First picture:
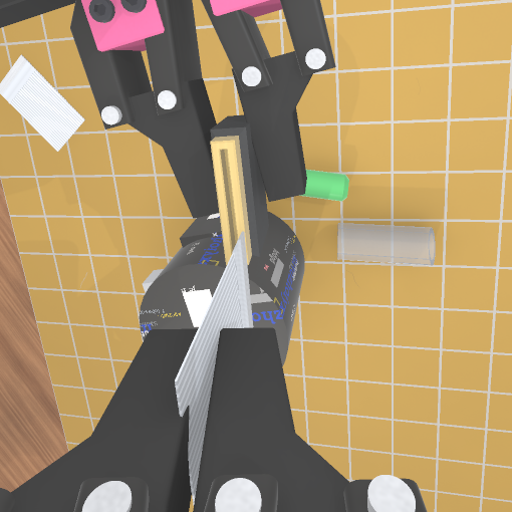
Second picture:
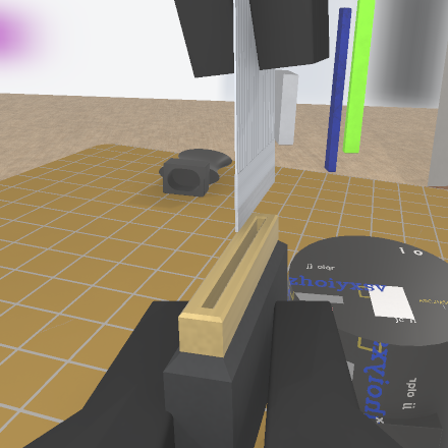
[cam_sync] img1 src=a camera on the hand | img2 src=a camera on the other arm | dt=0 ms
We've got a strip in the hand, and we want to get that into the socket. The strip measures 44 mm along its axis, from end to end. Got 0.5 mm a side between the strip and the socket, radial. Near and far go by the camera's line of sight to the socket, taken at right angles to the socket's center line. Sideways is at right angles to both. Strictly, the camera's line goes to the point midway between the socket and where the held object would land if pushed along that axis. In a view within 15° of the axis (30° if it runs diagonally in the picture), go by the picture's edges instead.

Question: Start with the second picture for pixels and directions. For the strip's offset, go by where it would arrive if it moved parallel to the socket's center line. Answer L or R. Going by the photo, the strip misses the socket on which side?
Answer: R
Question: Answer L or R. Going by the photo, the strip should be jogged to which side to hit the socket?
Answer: L
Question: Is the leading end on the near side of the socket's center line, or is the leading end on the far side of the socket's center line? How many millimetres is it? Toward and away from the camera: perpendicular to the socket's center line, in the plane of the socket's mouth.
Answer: far side, 18.6 mm
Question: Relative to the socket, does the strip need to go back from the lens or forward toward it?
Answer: Forward toward the lens, 18.6 mm.
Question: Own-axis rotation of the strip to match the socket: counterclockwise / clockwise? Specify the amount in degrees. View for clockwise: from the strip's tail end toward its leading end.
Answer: counterclockwise, 1°
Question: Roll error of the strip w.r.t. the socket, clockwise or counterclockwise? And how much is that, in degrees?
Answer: clockwise, 1°
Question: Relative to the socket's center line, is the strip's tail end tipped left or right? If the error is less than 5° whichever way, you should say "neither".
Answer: neither
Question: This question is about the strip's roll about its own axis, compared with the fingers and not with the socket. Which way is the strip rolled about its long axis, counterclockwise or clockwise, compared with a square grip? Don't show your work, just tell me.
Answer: counterclockwise
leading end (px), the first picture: (247, 280)
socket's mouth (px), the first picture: (229, 205)
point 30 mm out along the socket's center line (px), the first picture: (188, 277)
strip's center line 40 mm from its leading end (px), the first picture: (196, 432)
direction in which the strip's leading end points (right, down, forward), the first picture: [0.13, -0.25, 0.96]
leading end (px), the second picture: (257, 203)
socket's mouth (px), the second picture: (239, 252)
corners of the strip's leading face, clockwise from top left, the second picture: (271, 182), (274, 182), (239, 230), (236, 230)
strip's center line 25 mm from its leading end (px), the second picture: (257, 74)
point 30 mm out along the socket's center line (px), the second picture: (235, 52)
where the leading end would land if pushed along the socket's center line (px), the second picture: (257, 203)
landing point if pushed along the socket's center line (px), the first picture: (247, 280)
